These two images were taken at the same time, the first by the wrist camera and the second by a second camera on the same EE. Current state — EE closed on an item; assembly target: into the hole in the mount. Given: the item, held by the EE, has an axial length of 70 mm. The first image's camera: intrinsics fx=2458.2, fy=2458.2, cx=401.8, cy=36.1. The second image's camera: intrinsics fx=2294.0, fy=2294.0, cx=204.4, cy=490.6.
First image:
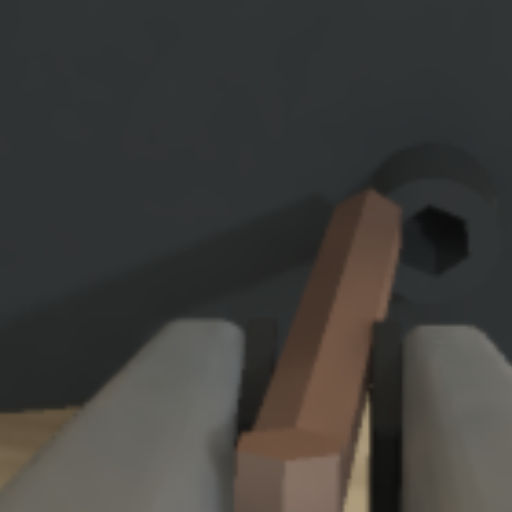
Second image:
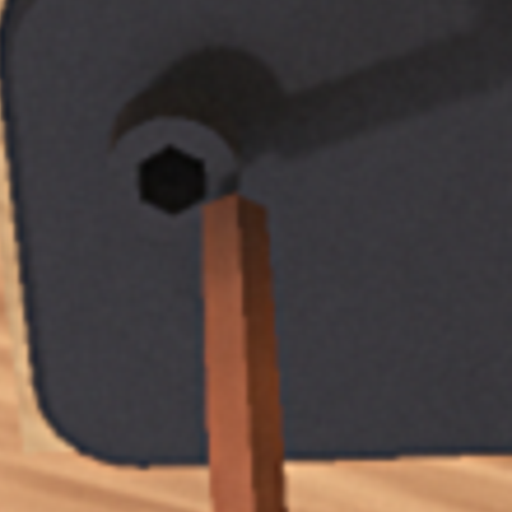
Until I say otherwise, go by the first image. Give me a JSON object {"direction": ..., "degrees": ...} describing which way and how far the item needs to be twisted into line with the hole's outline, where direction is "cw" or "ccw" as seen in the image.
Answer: {"direction": "ccw", "degrees": 7}
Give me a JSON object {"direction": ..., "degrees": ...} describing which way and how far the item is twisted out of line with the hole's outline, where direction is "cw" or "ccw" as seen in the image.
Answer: {"direction": "cw", "degrees": 7}
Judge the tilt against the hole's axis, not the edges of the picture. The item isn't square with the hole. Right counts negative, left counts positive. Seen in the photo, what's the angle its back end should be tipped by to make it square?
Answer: -3°
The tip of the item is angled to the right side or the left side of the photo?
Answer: It is angled to the right side.
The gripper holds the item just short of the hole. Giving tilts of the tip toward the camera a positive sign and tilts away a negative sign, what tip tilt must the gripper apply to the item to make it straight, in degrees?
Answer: +14°
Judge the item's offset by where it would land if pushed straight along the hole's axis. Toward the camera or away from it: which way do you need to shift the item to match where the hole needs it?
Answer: Away
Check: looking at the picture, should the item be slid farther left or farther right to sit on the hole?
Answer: Farther right
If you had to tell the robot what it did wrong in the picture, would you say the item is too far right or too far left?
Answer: I'd say it's too far left.
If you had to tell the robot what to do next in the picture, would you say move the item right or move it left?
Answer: I'd say move it right.
